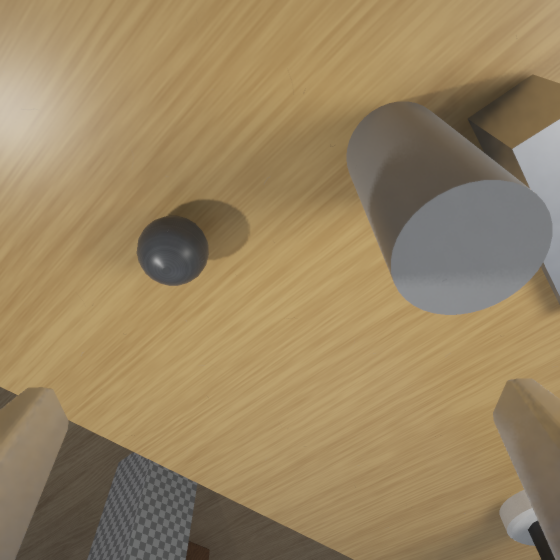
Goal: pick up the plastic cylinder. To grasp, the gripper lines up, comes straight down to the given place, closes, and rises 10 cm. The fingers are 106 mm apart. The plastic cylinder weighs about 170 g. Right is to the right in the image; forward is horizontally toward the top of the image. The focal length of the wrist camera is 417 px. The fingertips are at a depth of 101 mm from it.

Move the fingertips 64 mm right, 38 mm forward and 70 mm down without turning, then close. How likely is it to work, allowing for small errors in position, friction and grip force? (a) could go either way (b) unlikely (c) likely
a

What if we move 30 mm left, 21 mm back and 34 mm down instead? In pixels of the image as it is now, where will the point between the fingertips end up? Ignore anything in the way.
(188, 361)

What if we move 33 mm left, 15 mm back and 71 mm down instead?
(196, 282)
